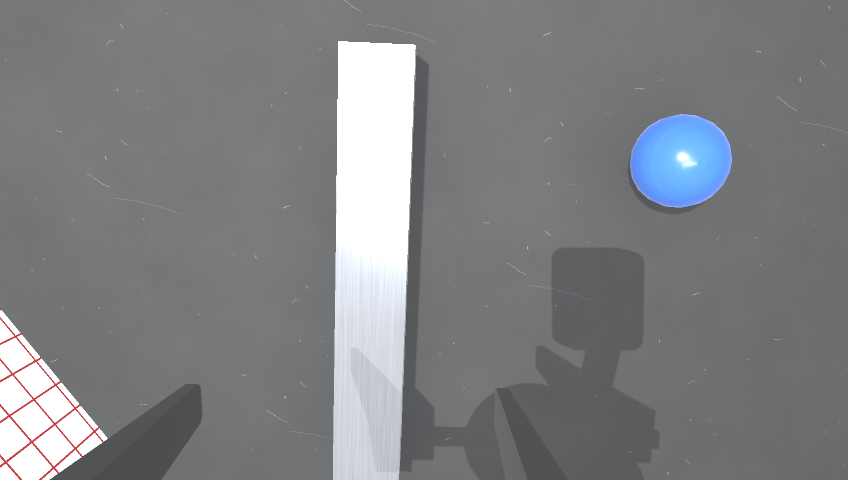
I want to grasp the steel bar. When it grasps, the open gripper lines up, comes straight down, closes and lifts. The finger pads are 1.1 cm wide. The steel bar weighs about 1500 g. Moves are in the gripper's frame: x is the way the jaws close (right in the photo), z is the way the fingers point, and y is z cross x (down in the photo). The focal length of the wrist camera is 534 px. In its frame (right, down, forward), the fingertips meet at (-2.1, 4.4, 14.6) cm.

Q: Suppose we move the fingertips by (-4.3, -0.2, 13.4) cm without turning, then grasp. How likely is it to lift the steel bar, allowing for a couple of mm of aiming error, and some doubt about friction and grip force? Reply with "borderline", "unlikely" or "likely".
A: unlikely

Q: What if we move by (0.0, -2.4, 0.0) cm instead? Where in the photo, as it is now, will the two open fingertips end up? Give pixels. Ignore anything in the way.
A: (195, 318) and (497, 321)

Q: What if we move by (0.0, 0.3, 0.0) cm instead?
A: (202, 409) and (494, 413)

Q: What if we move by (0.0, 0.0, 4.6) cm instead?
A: (254, 338) and (478, 341)

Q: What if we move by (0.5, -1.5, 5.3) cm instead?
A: (271, 293) and (491, 295)
